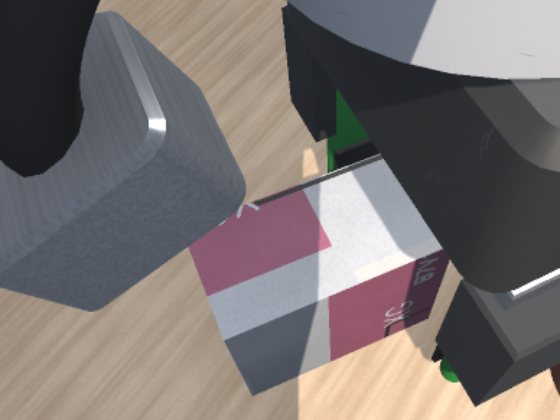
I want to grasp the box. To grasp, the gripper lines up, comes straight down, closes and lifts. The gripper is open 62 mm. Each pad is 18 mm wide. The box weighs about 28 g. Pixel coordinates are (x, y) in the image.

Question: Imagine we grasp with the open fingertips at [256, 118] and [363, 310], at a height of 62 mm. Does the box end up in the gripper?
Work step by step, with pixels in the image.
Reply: Way in: clear.
Between the pads: nothing. They close 10 mm short of it.
Answer: No.
